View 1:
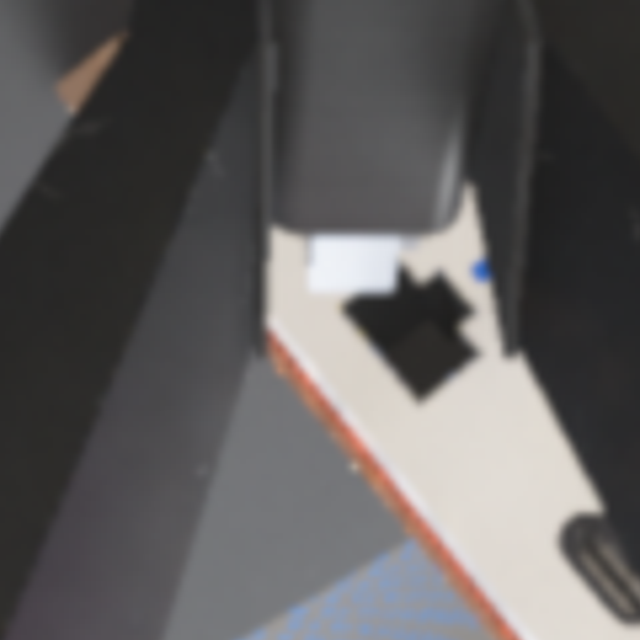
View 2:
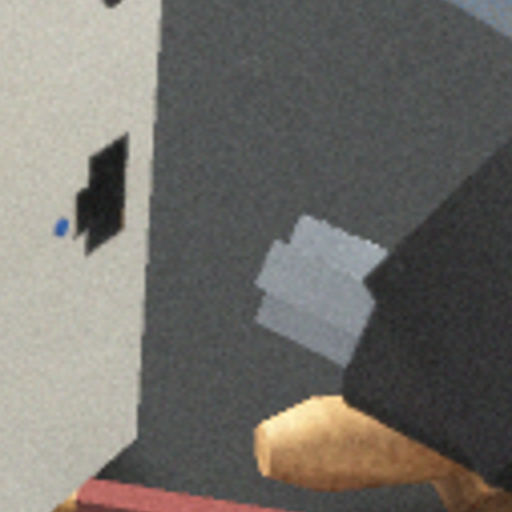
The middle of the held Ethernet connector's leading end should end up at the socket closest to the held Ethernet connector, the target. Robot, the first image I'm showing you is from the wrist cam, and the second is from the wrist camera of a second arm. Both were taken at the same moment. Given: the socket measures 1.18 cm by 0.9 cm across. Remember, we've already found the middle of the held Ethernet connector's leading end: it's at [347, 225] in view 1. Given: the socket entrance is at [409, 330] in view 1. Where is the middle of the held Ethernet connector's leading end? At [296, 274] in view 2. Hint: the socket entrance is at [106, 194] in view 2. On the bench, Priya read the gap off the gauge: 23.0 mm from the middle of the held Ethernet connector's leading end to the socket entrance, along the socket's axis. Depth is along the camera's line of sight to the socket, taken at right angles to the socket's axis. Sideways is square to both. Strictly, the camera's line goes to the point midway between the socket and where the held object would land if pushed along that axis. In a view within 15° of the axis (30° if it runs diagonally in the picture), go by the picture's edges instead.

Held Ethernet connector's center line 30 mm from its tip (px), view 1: [371, 25]
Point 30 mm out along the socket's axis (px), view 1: [333, 197]
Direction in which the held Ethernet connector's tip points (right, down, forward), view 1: [0.00, 0.52, 0.85]
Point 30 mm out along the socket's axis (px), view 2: [359, 291]
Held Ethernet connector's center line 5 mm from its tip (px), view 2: [332, 291]
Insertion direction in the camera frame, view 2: [-0.81, -0.30, 0.51]
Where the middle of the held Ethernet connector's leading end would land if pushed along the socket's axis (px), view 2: [106, 200]
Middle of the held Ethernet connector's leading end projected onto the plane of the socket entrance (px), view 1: [404, 324]
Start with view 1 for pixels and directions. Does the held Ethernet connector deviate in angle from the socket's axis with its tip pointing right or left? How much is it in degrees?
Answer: Left, 15.7 degrees
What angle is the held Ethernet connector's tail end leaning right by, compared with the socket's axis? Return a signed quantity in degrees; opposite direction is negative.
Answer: +15.7
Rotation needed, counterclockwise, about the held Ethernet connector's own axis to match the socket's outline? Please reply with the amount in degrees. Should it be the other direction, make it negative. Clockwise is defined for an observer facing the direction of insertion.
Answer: +35.0
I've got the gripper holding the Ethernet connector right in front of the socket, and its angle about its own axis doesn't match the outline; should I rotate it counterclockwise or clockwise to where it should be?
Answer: Rotate it 35.0° counterclockwise.
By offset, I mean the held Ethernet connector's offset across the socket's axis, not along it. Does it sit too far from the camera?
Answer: Yes.
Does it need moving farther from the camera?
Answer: No.
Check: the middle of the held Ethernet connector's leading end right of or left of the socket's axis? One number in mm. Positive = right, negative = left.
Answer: -0.1
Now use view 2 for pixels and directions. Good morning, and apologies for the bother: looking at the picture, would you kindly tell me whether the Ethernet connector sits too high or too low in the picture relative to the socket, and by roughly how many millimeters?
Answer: Too low, by 0.7 mm
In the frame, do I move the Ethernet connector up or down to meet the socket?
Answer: up
